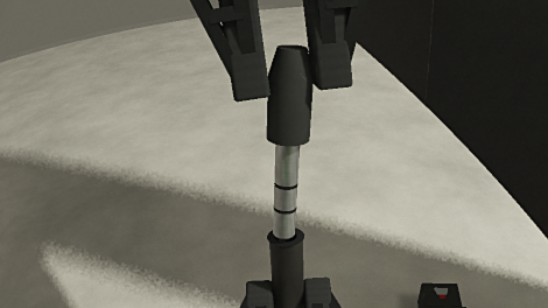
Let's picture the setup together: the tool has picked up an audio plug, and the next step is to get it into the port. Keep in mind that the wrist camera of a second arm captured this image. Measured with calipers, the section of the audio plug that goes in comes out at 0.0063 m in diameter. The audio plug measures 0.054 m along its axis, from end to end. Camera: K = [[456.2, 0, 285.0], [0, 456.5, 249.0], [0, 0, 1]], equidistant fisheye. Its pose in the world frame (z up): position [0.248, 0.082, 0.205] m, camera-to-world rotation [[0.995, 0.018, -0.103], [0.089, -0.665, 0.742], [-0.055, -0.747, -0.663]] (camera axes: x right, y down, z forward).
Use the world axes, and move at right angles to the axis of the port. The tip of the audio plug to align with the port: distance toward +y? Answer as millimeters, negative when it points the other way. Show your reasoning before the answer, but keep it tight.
Move to the right ≈ 0.5 mm, along [0.99, 0.12, -0.02]
Move further from the camera ≈ 1.9 mm, along [-0.12, 0.98, -0.14]
y: 0.5 × 0.12 + 1.9 × 0.98 = 1.9 mm
Answer: 1.9
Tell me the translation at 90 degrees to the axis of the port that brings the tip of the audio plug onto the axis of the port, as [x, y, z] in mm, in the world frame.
[0.3, 2.0, -0.3]
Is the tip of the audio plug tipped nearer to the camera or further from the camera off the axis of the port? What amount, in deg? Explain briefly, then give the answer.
Tip at (283, 235)
50 mm back along its center line: (291, 62)
If it were straight, that would be at (275, 60)
The difference has a component of 1.4 px nearer to the camera
At about 0.69 px/mm, that's 1.4 / 0.69 = 2.0 mm
Its tail end leans asin(2.0 / 50) = 2° that way, so its tip points further from the camera
Answer: 2° further
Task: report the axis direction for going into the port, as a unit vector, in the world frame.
[0.00, -0.14, -0.99]
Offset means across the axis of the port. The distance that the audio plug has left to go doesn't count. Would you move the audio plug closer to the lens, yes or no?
No
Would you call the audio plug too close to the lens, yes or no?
Yes
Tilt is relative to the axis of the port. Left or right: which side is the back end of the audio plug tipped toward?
Right
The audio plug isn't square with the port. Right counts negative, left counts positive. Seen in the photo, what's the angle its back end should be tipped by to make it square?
4°
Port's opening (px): (285, 236)
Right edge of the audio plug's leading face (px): (291, 235)
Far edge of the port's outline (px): (285, 230)
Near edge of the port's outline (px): (286, 242)
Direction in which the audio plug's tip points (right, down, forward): [-0.04, 0.81, 0.58]
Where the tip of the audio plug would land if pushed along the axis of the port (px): (284, 239)
